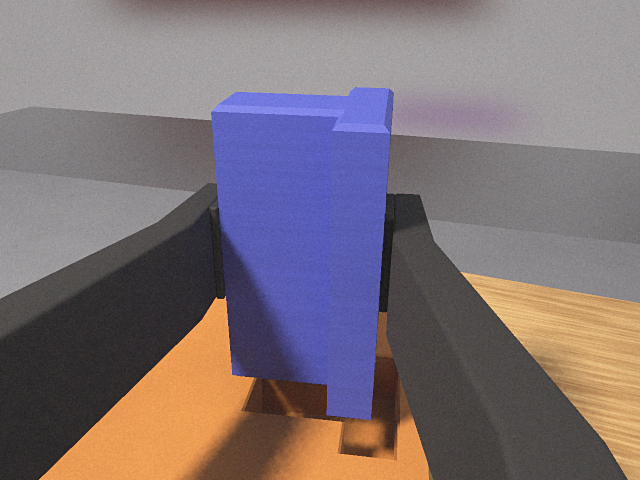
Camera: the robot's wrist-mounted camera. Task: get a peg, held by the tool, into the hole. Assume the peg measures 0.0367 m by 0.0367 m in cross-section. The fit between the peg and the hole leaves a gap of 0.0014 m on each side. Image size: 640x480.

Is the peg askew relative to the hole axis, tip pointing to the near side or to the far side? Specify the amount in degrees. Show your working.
Tip at (306, 366)
50 mm back along its center line: (306, 193)
If it were straight, that would be at (306, 190)
The difference has a component of 2.8 px to the near side
At about 1.43 px/mm, that's 2.8 / 1.43 = 2.0 mm
Its upper end leans asin(2.0 / 50) = 2° that way, so its tip points to the far side
Answer: 2° to the far side
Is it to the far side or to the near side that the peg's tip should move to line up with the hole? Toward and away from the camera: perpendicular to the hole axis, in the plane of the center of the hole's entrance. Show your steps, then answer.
Tip at (306, 366), hole at (324, 393)
Gap along the axis ≈ 6.5 mm
Pushed straight in, it lands at (306, 385)
Its miss has a component of 8.2 px to the far side
Scale that way ≈ 2.43 px/mm
Offset = 8.2 / 2.43 = 3.4 mm
Answer: near side
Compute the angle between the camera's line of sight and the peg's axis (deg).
51
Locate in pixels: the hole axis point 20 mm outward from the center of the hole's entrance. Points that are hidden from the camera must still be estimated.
(325, 331)
